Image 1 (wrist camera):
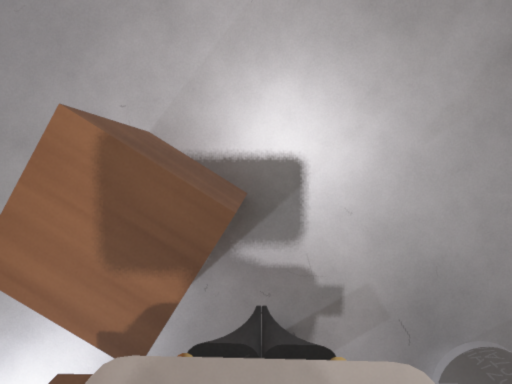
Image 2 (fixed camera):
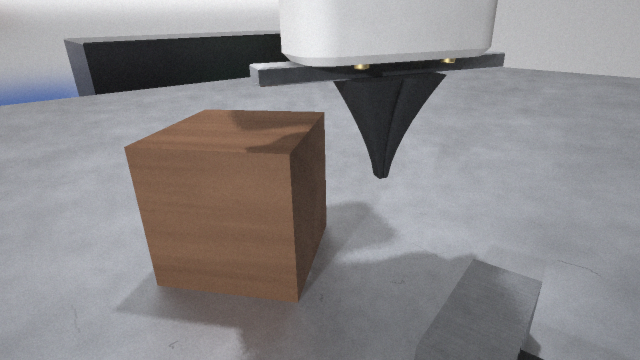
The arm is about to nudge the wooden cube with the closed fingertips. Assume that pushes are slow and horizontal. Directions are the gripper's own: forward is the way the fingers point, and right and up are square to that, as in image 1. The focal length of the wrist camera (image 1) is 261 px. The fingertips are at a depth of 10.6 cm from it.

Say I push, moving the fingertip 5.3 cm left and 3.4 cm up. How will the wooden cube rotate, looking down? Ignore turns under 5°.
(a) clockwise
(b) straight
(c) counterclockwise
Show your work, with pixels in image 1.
The push goes from [261, 311] to [129, 228].
In image 1, it goes mostly left.
The center of mass is at [144, 222]. Projected to the push's height, it's at [130, 229].
The push's line passes through the center of mass.
Pushing left, through the center of mass, slides it with almost no turn.
Answer: b
